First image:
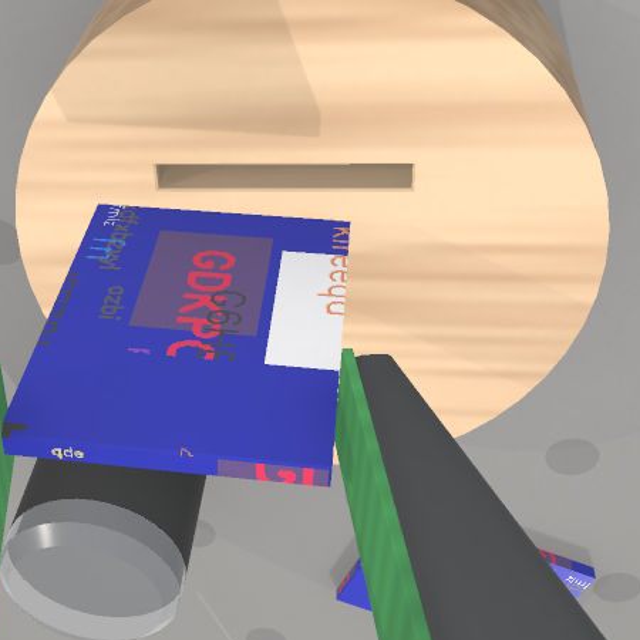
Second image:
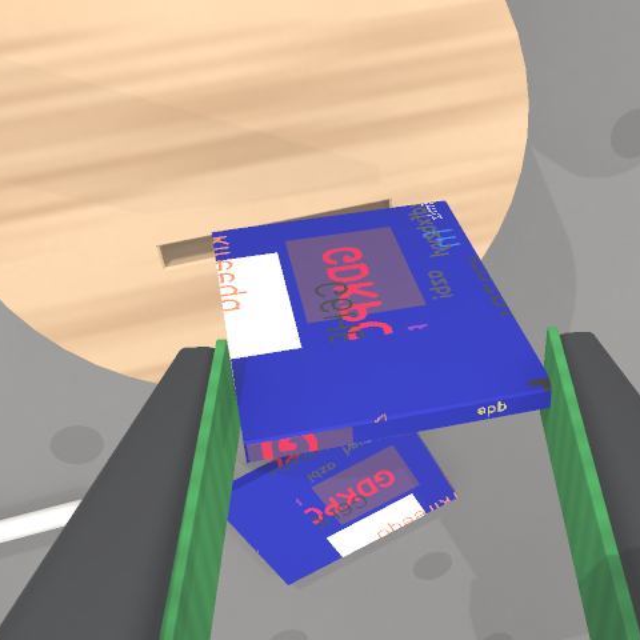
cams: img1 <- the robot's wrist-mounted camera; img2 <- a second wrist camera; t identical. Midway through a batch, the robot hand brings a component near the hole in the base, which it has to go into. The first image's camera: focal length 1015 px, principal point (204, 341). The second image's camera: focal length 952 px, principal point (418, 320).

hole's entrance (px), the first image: (281, 177)
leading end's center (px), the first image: (222, 220)
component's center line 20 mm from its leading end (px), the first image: (188, 354)
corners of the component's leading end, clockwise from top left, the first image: (98, 202), (350, 220), (348, 239), (100, 221)
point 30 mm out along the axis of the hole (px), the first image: (244, 383)
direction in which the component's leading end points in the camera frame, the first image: [0.15, -0.63, 0.77]
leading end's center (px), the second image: (331, 223)
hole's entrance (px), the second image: (278, 234)
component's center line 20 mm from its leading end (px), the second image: (372, 335)
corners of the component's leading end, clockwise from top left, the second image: (211, 230), (444, 199), (444, 217), (214, 249)
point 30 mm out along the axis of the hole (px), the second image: (326, 413)
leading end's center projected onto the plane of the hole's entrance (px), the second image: (324, 205)
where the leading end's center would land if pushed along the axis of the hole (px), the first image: (228, 198)

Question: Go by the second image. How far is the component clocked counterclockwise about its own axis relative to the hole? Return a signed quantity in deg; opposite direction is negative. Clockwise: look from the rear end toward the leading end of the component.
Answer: -4

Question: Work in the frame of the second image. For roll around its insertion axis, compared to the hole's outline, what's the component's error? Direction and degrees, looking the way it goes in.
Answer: Clockwise 4°

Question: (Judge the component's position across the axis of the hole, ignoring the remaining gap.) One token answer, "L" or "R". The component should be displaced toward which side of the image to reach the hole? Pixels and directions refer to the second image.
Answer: L

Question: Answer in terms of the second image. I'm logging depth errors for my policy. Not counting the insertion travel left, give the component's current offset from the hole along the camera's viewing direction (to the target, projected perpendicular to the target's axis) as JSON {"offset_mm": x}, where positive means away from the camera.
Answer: {"offset_mm": -1.7}

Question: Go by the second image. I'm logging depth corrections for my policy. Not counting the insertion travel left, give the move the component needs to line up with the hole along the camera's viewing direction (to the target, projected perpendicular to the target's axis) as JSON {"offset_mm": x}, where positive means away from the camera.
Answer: {"offset_mm": 1.7}

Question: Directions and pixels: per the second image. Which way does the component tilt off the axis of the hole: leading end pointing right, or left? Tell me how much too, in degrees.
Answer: 0°

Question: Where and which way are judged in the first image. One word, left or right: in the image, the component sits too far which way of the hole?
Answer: left

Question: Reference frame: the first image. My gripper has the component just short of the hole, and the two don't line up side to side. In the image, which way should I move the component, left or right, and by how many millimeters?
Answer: Right, 4.6 mm
